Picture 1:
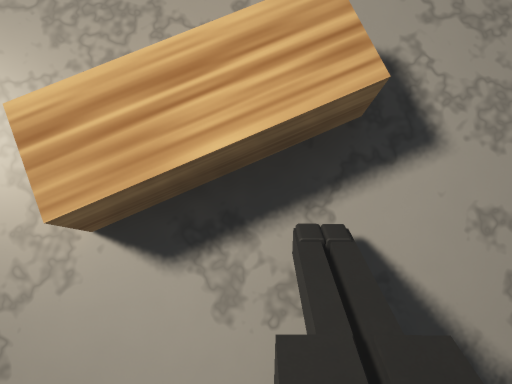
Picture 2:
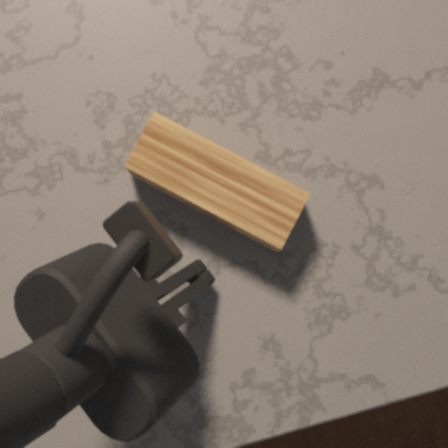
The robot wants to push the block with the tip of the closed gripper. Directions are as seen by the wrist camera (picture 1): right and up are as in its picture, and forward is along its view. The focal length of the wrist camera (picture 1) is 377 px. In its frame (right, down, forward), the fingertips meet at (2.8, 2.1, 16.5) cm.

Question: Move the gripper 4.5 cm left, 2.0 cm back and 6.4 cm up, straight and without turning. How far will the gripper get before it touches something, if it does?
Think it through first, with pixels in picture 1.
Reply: Path of the gripper's tip: (319, 239) to (211, 78)
Height above the table: 0.9 cm to 3.9 cm
After 4.0 cm, a finger hits the block at (244, 147).
Answer: About 4.0 cm
